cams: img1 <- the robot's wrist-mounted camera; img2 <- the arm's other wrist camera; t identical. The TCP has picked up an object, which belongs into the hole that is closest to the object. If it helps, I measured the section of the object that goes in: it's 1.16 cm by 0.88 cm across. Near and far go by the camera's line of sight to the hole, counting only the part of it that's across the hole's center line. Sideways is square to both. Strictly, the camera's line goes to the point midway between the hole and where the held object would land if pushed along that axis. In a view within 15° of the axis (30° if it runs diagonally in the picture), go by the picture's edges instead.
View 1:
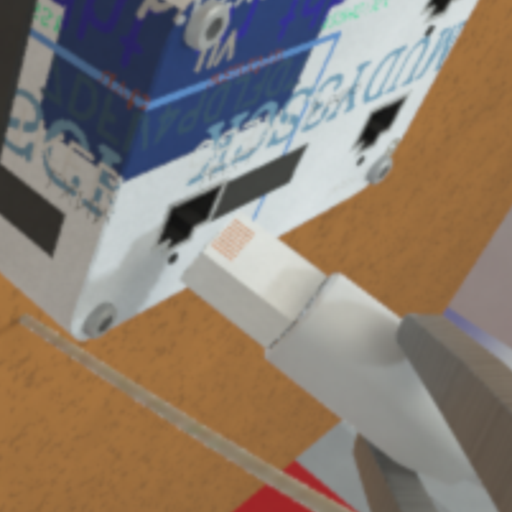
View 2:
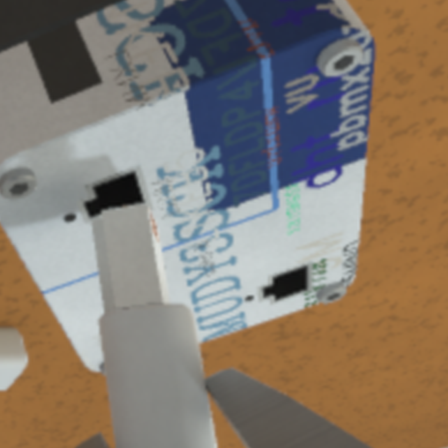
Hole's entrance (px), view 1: (190, 214)
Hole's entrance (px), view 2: (120, 197)
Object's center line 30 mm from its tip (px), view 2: (161, 418)
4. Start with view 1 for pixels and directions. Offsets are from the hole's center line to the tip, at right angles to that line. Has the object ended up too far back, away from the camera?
No
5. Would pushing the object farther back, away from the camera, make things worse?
No
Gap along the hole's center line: 5.9 mm
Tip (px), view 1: (208, 243)
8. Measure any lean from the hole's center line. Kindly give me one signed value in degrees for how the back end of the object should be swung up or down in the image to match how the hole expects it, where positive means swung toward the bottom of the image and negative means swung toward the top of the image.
-2°
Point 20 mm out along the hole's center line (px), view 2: (165, 305)
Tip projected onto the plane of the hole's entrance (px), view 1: (175, 220)
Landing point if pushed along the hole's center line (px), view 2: (117, 186)
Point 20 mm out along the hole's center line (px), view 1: (306, 297)
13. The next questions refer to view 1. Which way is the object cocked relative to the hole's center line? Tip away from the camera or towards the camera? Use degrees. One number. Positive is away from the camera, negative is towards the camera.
-18
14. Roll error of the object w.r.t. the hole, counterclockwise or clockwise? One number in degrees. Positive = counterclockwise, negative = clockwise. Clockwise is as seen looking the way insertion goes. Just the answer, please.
3
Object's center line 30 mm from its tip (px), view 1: (394, 387)
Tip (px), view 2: (129, 216)
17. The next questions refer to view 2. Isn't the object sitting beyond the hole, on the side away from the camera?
No
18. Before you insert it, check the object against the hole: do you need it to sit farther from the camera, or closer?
Farther
